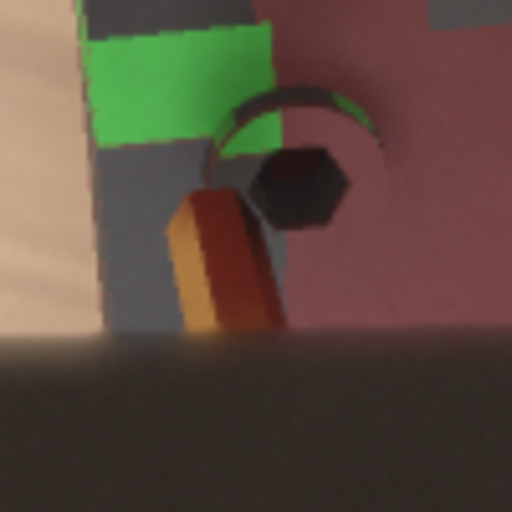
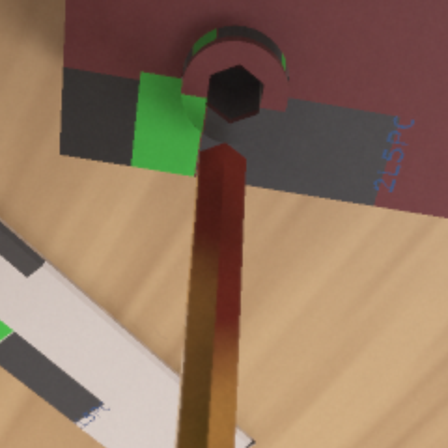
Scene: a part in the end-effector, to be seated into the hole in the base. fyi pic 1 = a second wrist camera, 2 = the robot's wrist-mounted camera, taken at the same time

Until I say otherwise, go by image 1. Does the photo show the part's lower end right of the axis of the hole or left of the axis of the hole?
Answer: Left
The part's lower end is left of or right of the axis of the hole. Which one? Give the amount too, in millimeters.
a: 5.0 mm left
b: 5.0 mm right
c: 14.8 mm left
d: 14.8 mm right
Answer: a
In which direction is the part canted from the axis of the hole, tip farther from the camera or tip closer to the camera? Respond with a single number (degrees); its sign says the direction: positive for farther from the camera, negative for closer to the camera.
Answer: 0.0
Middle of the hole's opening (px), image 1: (299,188)
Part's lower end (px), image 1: (213,222)
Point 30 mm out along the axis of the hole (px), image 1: (384,484)
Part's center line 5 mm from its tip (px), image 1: (223,267)
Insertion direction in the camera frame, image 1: [-0.08, -0.43, 0.90]
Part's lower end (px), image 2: (221,165)
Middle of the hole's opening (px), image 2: (234,94)
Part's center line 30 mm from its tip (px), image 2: (208,382)
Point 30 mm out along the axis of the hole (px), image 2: (223,303)
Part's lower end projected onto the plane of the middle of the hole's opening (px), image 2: (222,144)
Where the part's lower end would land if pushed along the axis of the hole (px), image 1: (206,192)
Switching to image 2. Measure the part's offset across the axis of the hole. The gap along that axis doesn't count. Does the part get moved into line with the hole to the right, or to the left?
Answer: right
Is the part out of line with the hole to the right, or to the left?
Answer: left
